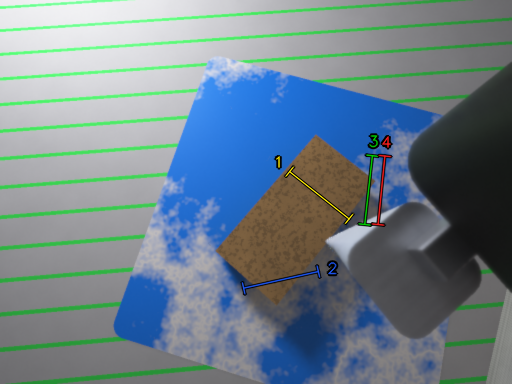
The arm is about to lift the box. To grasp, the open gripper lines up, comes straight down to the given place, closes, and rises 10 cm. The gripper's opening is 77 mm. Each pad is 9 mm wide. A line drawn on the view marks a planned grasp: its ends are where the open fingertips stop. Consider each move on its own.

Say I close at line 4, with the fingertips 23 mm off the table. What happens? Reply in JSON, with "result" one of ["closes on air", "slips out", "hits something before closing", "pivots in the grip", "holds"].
{"result": "closes on air"}

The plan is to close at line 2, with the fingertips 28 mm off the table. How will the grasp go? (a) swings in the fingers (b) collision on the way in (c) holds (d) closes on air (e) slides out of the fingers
e
